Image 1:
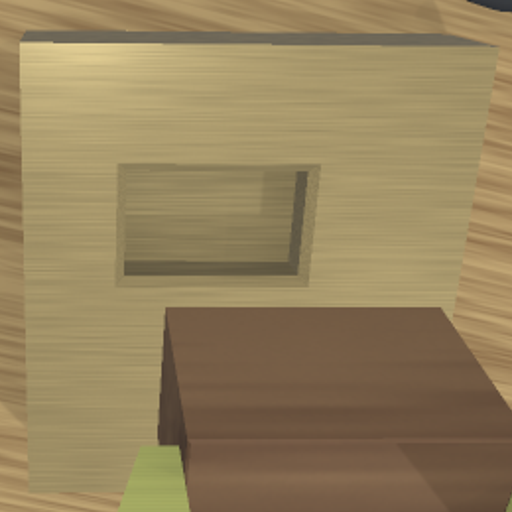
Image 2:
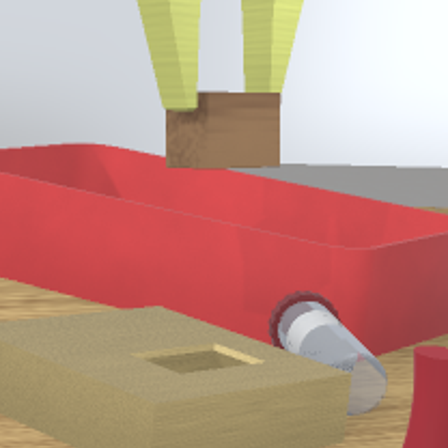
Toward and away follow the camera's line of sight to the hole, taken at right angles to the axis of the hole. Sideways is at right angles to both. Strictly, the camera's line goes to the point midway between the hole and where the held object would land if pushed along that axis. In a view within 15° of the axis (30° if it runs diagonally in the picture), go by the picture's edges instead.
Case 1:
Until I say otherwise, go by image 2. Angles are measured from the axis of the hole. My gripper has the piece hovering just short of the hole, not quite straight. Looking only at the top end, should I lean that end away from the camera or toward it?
Toward the camera.
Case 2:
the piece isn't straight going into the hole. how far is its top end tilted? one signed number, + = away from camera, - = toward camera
+6°
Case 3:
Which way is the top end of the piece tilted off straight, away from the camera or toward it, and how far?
Away from the camera, 6 degrees
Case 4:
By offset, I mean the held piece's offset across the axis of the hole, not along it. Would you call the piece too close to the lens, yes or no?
Yes
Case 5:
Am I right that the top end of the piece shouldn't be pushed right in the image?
No
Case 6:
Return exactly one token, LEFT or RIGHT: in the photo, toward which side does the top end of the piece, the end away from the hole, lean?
LEFT
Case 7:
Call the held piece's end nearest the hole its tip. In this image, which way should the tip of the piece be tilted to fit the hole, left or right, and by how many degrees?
Left, 6 degrees
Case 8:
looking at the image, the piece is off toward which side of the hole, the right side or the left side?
the right side
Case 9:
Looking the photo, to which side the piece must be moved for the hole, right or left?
Left
